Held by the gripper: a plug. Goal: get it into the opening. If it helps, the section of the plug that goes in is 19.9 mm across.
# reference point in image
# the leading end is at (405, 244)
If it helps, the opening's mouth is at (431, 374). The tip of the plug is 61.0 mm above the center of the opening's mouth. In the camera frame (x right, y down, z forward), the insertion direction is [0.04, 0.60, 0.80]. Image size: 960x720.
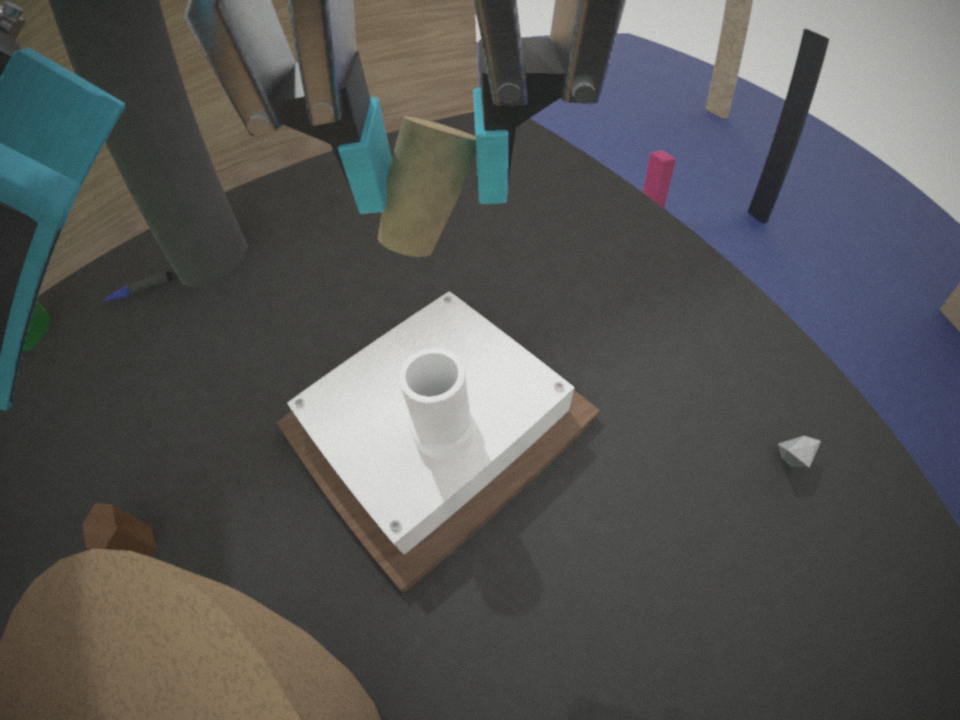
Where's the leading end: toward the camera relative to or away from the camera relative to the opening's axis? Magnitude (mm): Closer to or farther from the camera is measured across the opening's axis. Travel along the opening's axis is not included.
away, 1.1 mm
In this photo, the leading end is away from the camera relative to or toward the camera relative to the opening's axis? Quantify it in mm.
away, 1.1 mm
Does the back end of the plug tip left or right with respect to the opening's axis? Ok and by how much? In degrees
right, 25.7 degrees
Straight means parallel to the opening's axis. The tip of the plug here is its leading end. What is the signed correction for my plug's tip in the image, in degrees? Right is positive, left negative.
25.7°
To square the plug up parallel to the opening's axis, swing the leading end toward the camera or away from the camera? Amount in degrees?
away, 14.6 degrees
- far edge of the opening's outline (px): (427, 353)
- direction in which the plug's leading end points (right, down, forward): [-0.33, 0.79, 0.51]
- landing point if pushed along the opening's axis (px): (431, 371)
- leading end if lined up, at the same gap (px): (405, 246)
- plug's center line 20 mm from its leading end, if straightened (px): (393, 183)
